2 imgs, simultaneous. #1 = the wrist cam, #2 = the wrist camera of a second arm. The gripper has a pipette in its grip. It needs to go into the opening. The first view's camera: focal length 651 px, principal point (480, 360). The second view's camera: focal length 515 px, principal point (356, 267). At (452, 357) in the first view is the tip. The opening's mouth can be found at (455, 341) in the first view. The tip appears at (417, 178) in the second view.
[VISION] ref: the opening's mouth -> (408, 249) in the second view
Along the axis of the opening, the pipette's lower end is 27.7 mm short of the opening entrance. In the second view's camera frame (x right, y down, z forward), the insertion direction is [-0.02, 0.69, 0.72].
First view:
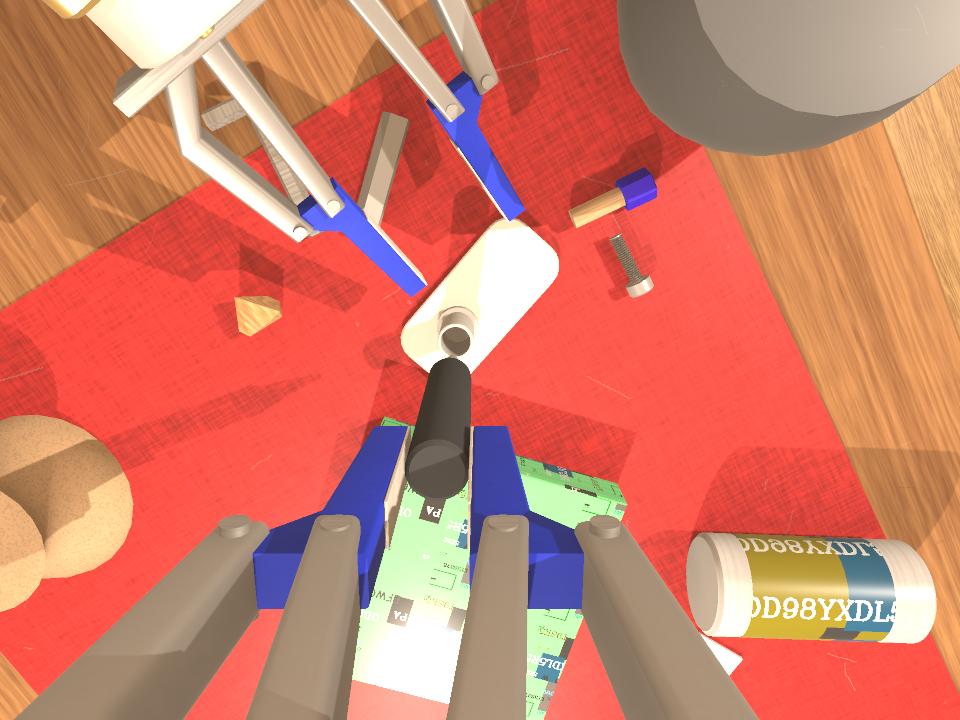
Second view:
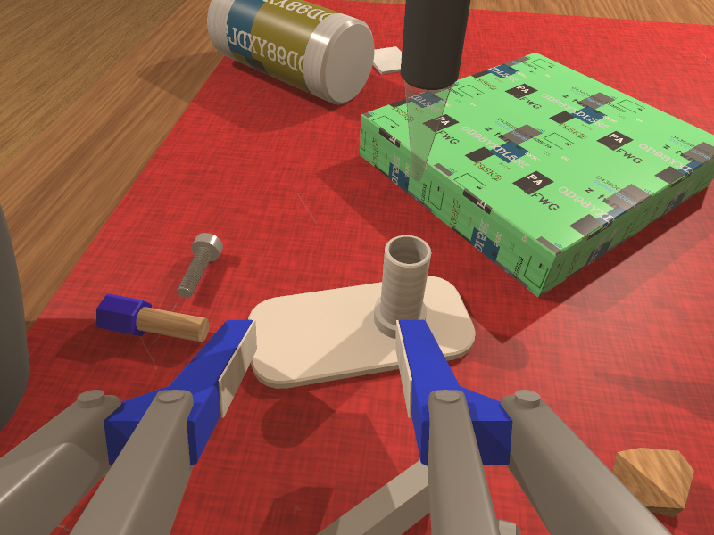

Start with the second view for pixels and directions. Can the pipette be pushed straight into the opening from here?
Yes. It's lined up and straight, so push it straight in.
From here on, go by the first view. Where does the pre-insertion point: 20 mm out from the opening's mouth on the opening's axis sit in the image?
(453, 352)
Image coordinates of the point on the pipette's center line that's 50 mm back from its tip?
(447, 396)
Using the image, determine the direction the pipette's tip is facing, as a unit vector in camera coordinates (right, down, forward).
[-0.01, -0.23, 0.97]
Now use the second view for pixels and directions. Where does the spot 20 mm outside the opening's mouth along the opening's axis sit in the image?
(414, 200)
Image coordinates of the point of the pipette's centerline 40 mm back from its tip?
(434, 29)
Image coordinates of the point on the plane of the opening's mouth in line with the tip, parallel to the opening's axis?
(407, 250)
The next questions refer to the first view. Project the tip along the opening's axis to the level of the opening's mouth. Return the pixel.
(455, 341)
